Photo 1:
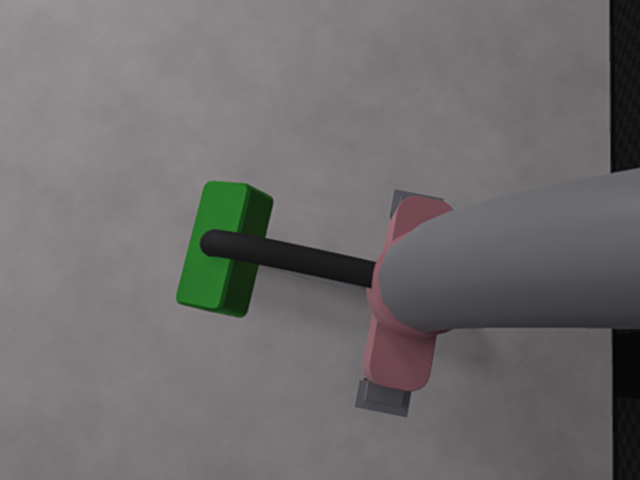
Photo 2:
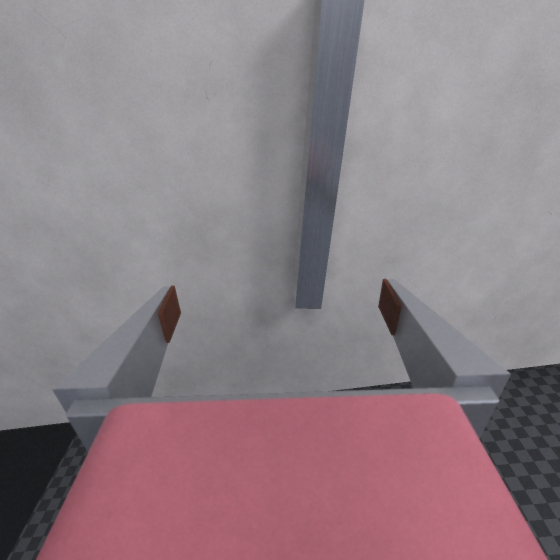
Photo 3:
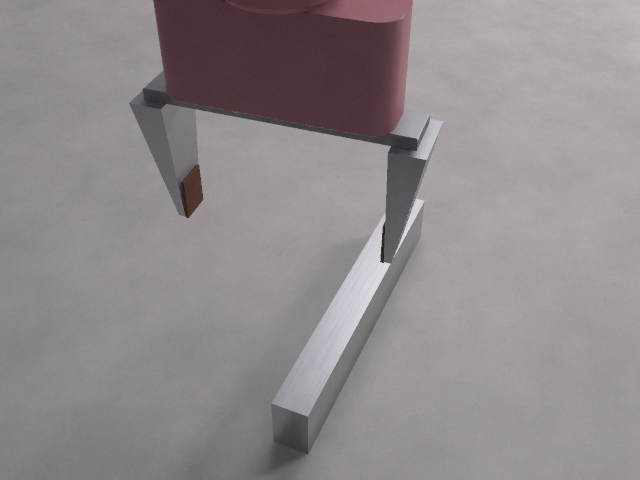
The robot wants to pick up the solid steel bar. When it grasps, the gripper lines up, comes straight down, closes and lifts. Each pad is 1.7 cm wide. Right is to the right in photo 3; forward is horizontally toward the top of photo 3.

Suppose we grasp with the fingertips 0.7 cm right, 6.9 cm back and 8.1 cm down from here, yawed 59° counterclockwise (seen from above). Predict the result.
It slips out as the fingers close.
